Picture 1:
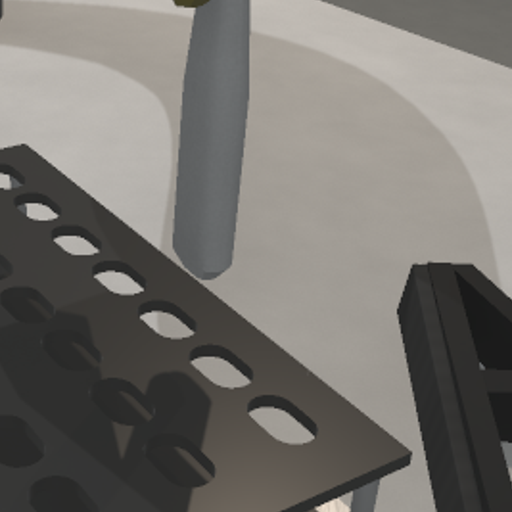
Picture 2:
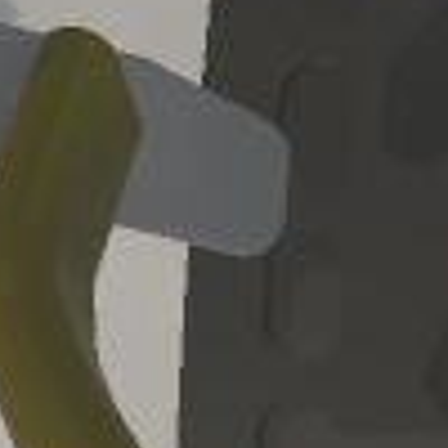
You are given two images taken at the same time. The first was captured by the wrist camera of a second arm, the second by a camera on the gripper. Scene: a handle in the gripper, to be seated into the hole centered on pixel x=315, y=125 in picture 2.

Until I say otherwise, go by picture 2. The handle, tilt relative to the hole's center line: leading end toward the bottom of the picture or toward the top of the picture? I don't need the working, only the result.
down
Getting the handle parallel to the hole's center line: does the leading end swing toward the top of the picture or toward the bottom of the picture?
up
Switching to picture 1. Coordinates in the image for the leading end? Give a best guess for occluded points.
[200, 268]
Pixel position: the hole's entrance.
[220, 365]
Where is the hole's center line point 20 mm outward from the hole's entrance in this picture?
[228, 290]
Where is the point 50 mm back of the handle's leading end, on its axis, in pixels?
[218, 58]
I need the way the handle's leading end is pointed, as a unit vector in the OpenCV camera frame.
[-0.04, 0.84, 0.54]
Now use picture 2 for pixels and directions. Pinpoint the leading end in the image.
[259, 191]
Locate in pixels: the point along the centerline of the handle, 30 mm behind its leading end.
[170, 157]
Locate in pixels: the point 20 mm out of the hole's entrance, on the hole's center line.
[266, 105]
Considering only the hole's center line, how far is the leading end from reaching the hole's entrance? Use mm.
20.2 mm
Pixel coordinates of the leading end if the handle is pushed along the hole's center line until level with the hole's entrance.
[309, 204]
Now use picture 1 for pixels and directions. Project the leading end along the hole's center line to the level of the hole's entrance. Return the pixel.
[194, 342]
